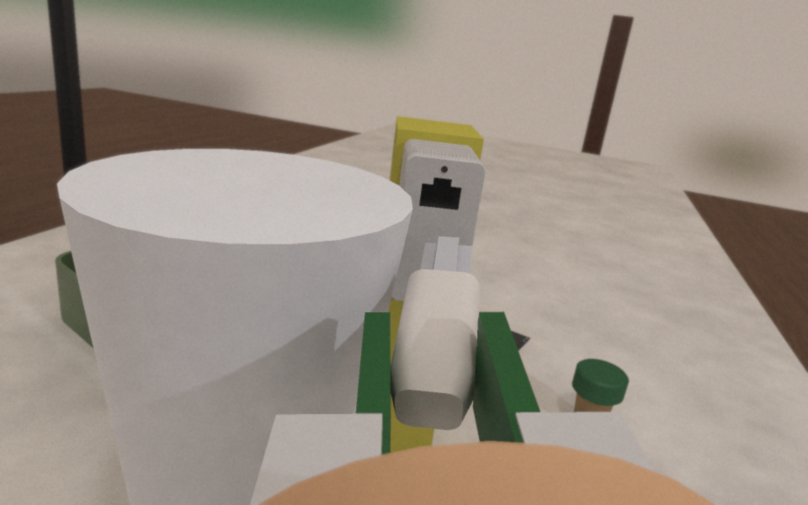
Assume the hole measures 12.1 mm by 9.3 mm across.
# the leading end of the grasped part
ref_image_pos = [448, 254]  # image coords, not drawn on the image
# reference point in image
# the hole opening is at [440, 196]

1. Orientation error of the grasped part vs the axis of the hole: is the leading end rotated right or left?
Right

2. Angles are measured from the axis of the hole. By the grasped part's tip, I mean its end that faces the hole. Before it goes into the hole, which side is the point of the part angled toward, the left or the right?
It's angled toward the right.

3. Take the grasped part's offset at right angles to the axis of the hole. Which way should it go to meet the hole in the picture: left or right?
Right

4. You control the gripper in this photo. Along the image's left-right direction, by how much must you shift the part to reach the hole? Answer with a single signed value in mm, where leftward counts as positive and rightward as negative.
-2.3 mm

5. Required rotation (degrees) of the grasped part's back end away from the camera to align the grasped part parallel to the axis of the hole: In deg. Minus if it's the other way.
-11.6

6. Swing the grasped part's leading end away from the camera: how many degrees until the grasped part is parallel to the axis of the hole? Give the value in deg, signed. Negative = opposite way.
11.6

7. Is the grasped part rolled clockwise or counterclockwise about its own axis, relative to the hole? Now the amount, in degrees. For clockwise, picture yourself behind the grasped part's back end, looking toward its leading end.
Counterclockwise, 6.7 degrees

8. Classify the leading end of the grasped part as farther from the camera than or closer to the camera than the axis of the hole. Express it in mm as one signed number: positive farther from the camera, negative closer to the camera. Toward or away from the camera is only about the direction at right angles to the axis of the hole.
5.3

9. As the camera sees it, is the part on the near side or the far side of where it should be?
the far side
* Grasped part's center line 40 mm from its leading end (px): [433, 373]
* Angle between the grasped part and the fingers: 15.2 degrees
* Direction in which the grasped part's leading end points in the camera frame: [0.14, -0.58, 0.80]
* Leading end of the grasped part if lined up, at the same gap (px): [451, 232]
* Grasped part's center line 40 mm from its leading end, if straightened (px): [468, 332]
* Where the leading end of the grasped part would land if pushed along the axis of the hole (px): [437, 214]
